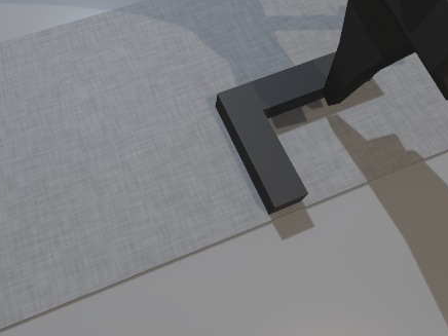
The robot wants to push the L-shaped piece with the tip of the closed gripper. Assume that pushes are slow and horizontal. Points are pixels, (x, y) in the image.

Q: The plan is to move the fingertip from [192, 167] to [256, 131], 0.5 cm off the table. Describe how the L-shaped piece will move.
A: It slides along with almost no turn.

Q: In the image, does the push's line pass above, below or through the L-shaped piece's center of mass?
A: Through it

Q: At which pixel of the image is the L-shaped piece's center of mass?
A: [286, 111]

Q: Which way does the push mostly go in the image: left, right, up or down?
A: right
